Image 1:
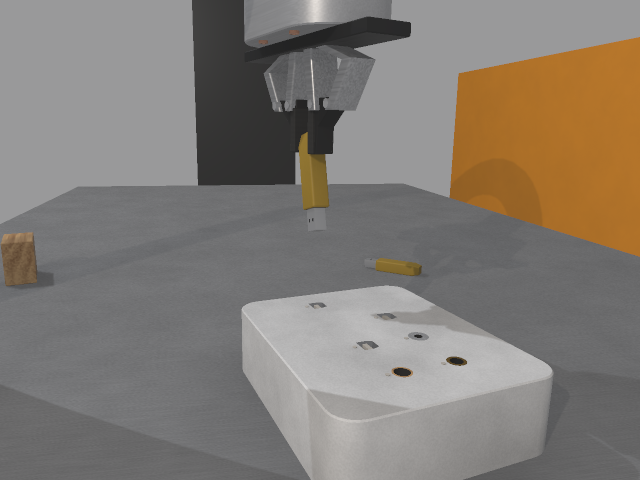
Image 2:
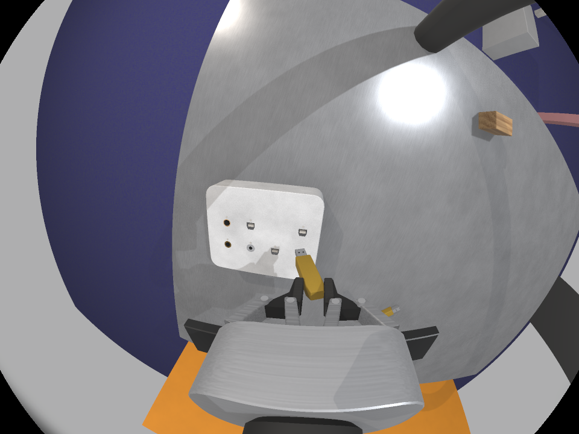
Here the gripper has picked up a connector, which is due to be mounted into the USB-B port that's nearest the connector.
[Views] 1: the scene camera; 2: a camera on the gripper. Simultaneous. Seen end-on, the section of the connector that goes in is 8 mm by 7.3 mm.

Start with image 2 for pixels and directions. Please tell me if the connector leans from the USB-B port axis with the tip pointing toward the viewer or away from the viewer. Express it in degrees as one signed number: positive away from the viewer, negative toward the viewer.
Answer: -1
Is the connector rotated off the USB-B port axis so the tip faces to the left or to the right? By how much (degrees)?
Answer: 17° left
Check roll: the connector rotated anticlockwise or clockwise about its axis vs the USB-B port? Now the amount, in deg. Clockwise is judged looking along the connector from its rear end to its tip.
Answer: Can't tell exactly from this view: somewhere between 4° clockwise and 27° anticlockwise. I'd look again from closer, or from another side.
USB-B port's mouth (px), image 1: (318, 305)
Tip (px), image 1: (317, 230)
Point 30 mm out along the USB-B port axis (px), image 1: (319, 252)
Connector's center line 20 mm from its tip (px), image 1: (315, 193)
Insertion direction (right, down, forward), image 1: [-0.01, 0.98, 0.21]
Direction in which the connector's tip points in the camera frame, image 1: [0.07, 0.99, -0.08]
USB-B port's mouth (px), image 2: (302, 232)
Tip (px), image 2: (299, 252)
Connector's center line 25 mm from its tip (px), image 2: (306, 270)
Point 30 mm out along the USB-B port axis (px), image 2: (300, 246)
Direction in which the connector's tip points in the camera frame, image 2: [-0.18, -0.39, 0.90]
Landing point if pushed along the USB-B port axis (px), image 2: (302, 232)
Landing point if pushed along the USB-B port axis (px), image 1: (316, 305)
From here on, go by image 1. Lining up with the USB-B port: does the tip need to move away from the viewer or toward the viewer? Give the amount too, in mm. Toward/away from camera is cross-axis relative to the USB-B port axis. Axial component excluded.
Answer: 0 mm
